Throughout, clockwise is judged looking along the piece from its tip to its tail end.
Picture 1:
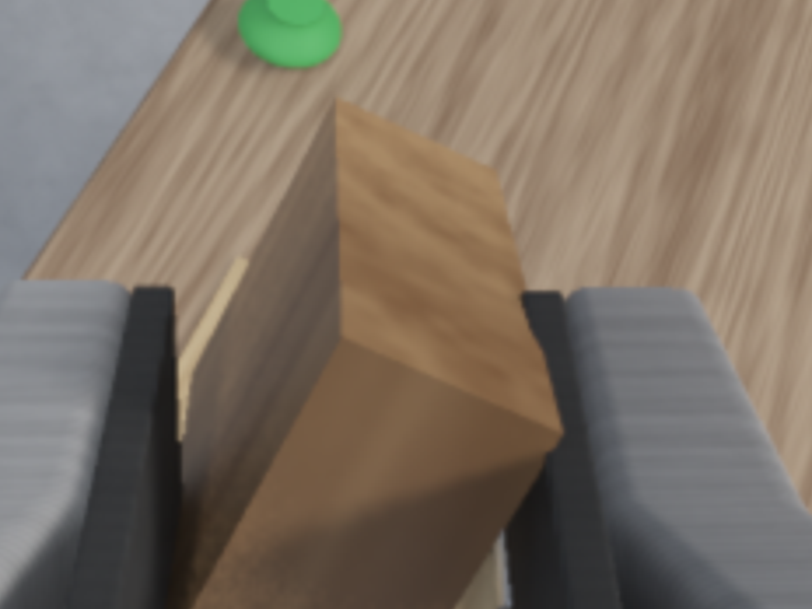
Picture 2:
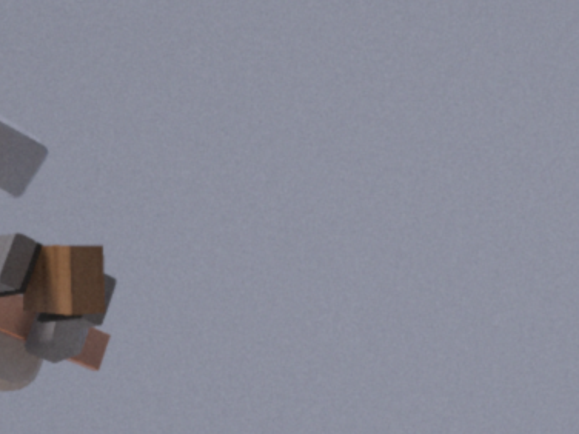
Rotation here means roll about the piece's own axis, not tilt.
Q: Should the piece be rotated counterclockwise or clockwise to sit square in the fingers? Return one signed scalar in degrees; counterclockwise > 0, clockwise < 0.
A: -26
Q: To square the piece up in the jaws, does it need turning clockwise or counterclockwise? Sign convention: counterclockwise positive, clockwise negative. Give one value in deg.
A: -26
